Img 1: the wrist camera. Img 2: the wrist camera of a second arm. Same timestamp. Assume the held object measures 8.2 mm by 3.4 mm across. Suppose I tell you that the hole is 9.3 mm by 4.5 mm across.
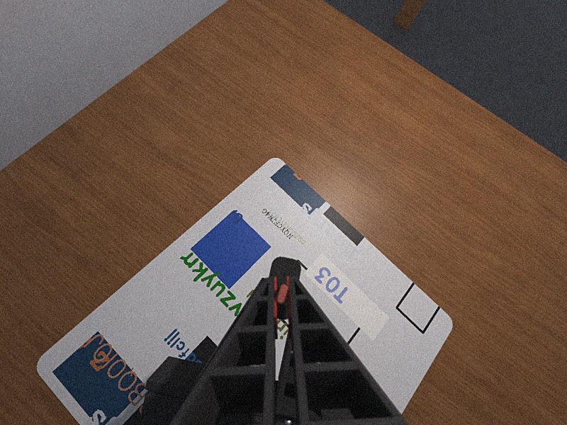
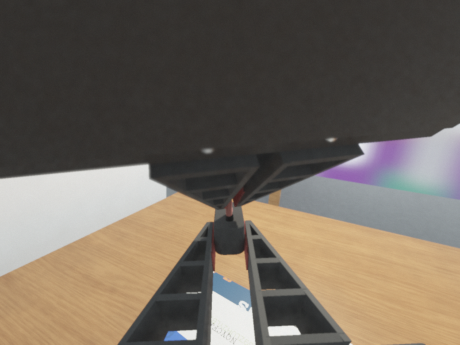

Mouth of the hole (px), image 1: (281,296)
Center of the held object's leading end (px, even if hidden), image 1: (281,292)
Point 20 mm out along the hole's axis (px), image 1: (282,297)
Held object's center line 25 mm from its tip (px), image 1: (282,294)
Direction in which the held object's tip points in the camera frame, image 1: [-0.01, 0.29, 0.96]
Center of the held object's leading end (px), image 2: (229,213)
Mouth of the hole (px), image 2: (229,217)
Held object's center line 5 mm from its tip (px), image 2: (228,205)
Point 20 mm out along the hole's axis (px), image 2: (228,184)
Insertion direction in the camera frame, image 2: [0.03, 0.96, 0.28]
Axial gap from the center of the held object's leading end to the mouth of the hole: 1.5 mm
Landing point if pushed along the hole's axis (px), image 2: (229,215)
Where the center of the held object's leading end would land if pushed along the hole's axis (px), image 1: (281,292)
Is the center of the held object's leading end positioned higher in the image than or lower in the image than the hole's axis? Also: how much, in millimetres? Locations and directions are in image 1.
Higher, 1.8 mm
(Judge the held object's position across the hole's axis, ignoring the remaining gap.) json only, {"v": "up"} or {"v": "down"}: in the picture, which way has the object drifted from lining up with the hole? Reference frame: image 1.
{"v": "up"}
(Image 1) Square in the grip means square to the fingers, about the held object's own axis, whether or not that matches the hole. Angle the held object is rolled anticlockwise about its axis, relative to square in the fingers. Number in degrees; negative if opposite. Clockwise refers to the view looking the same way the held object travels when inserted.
-20
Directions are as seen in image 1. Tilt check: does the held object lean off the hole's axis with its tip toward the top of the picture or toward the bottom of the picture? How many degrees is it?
0°
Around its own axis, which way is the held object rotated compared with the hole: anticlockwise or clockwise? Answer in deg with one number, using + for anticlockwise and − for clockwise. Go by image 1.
-7
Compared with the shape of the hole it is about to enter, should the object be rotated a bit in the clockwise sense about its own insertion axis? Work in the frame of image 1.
No
